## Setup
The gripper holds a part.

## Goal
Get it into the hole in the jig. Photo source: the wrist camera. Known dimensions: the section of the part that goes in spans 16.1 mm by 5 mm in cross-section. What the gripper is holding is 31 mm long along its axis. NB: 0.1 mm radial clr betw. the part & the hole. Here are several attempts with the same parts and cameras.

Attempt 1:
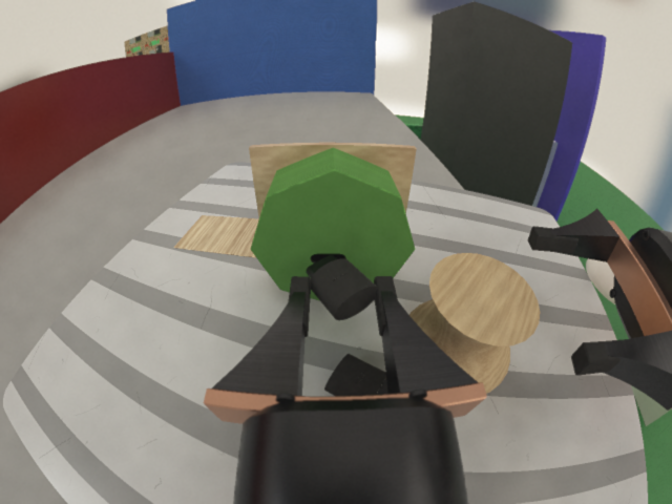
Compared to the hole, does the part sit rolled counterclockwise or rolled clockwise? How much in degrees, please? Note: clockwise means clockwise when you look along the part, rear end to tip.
10° counterclockwise

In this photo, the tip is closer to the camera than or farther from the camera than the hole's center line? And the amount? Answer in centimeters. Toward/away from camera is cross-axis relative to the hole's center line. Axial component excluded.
0.01 cm closer

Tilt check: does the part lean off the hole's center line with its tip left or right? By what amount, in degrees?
31° left

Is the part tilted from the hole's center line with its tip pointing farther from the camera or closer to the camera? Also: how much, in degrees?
5° farther

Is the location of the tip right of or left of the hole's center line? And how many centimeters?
0.40 cm left

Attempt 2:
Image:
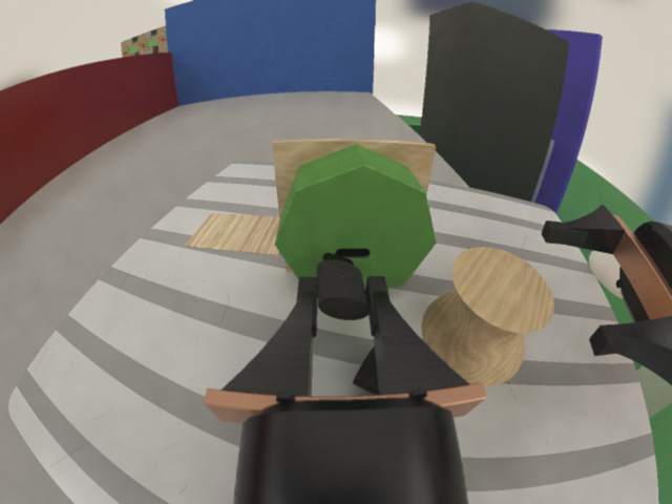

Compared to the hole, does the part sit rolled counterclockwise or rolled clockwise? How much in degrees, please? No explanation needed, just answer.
25° clockwise

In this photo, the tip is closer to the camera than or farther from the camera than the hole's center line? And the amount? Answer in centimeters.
0.09 cm closer

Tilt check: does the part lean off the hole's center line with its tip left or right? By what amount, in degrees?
2° left

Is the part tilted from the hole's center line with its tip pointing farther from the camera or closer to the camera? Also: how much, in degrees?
0°

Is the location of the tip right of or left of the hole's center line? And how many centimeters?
0.74 cm left

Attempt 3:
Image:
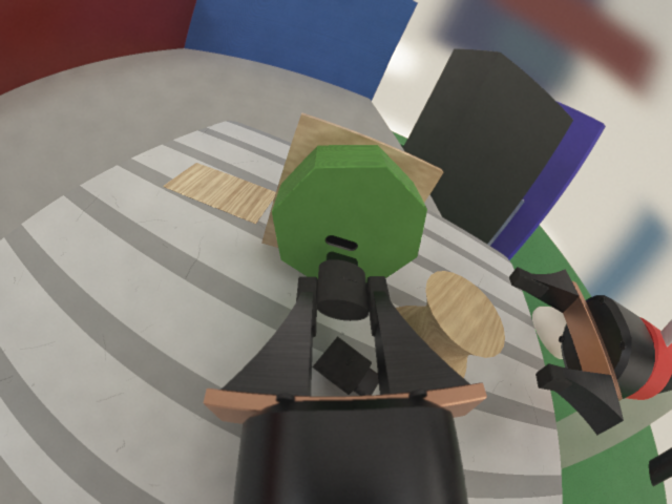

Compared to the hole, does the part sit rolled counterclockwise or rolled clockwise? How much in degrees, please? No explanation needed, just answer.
1° clockwise

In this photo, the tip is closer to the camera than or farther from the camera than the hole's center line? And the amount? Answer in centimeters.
0.00 cm

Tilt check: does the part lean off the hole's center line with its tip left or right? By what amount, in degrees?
1° right

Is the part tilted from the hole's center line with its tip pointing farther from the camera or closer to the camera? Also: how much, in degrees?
2° closer

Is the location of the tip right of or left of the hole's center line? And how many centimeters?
0.00 cm

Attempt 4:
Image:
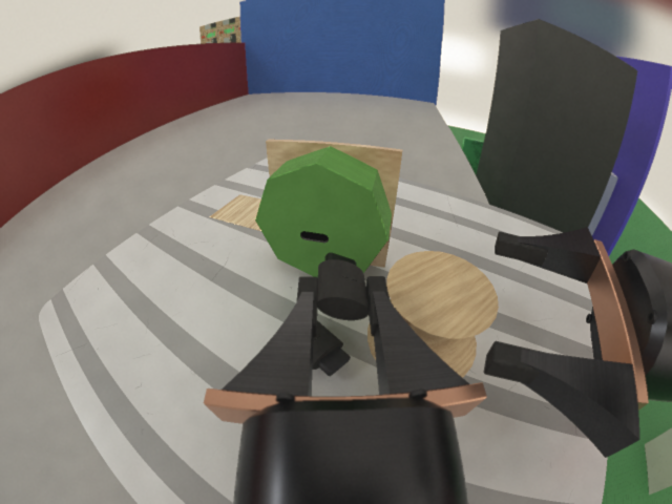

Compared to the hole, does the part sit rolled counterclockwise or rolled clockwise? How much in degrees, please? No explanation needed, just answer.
23° clockwise

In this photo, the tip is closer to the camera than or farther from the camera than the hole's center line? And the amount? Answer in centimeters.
1.53 cm closer

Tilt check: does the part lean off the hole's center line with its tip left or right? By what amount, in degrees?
14° left

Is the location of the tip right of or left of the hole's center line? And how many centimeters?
1.77 cm right

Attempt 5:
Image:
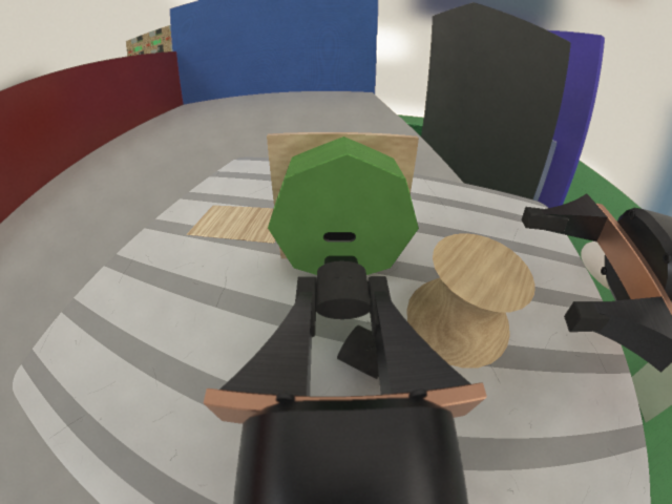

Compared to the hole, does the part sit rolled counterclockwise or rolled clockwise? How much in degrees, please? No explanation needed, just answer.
0°

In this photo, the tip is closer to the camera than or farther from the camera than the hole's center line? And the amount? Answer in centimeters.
0.00 cm

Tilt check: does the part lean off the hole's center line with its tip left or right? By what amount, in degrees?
0°

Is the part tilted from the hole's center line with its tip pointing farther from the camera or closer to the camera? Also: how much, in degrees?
0°

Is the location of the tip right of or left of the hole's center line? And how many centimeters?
0.00 cm

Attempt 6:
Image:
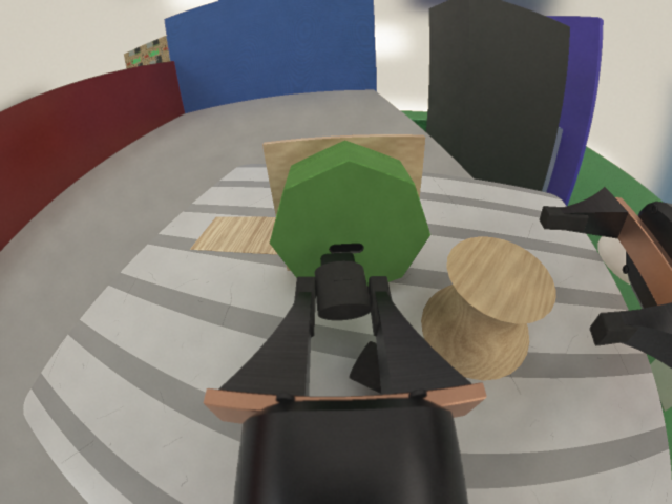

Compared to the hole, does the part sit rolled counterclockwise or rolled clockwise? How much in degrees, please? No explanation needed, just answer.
3° clockwise

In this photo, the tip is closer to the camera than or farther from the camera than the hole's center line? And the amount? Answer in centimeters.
0.15 cm closer

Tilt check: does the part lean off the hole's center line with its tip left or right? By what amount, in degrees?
4° left

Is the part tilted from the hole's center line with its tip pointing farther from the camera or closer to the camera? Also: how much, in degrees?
9° closer

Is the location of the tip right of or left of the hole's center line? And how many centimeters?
0.48 cm left

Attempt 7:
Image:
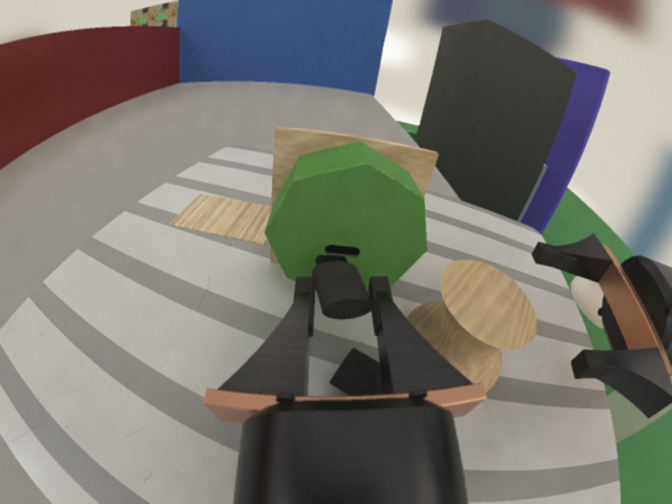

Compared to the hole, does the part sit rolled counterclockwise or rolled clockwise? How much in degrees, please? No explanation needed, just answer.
8° clockwise

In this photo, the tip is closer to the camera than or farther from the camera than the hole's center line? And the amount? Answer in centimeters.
0.14 cm farther

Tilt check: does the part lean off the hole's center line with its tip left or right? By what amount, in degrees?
13° left

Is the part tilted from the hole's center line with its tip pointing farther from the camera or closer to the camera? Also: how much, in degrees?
2° closer

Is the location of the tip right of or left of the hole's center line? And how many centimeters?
0.57 cm left

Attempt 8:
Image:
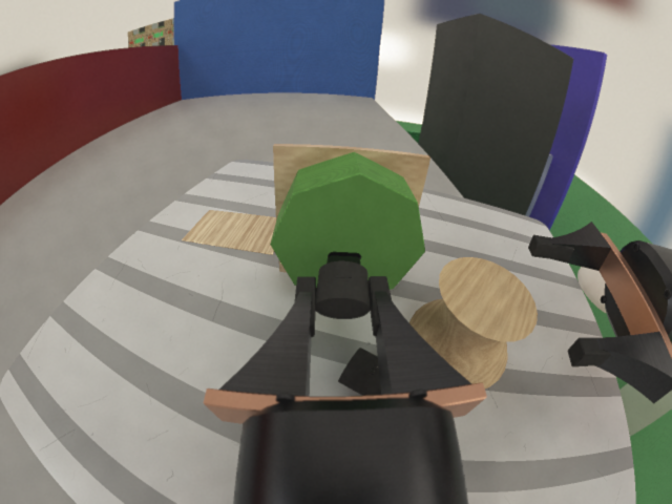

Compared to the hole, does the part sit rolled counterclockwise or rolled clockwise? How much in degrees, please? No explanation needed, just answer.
3° counterclockwise

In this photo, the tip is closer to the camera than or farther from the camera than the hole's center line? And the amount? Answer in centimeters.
0.50 cm closer

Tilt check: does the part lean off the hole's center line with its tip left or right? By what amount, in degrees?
4° right

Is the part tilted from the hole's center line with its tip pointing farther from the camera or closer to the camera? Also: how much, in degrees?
1° farther

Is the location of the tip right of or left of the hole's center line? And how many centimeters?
0.05 cm left
